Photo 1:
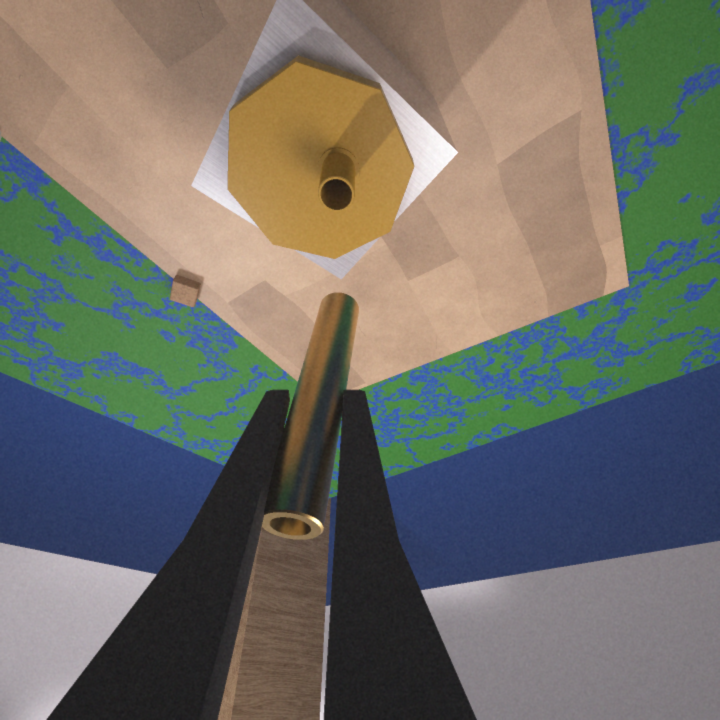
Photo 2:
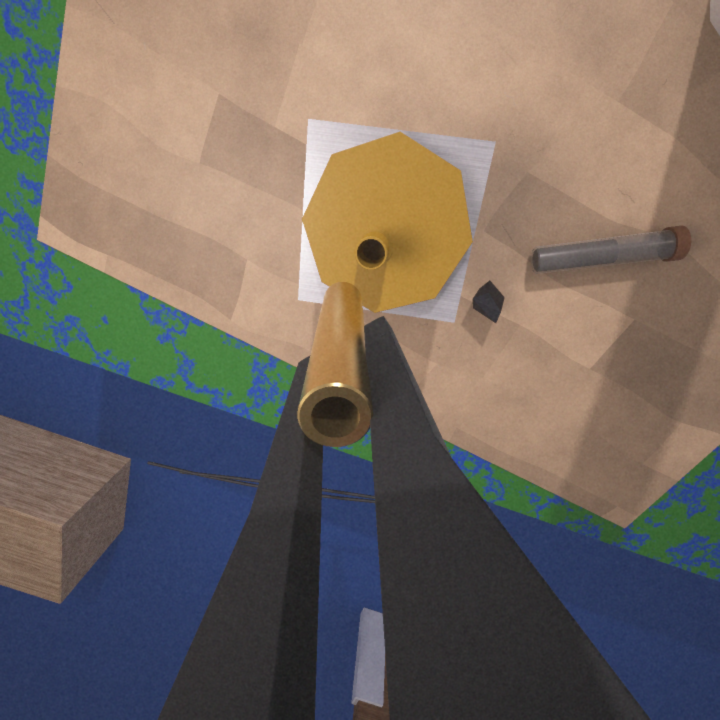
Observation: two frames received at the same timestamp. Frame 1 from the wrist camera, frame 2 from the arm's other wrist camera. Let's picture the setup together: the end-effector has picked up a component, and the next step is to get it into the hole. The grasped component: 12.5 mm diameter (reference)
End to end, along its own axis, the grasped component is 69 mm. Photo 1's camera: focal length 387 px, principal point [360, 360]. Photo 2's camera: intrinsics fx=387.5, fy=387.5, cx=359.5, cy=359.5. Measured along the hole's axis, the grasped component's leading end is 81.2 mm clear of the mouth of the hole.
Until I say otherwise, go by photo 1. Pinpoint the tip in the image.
[339, 308]
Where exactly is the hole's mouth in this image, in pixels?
[336, 194]
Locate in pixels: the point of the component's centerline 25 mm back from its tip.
[327, 363]
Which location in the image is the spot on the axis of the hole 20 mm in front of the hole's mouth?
[334, 216]
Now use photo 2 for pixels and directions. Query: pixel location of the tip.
[342, 300]
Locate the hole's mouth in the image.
[370, 253]
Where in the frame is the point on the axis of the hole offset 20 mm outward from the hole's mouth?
[367, 259]
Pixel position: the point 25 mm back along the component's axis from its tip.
[341, 326]
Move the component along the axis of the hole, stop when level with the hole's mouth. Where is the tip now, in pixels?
[365, 261]
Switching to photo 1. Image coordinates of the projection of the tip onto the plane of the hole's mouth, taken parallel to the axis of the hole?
[345, 191]
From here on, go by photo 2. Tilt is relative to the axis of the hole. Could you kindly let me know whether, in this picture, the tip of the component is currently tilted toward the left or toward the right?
The tip is tilted toward the left.
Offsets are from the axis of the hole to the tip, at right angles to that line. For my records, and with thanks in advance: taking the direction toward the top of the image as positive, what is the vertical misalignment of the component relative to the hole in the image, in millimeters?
-3.8 mm
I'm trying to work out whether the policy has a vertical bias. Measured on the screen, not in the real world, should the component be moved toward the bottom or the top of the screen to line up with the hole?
Top
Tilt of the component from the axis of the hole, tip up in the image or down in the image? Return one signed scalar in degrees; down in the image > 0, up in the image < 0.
-1
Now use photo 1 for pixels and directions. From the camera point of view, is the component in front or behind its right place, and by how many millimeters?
In front, 2.2 mm
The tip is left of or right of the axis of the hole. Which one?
right
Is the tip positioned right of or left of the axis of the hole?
right
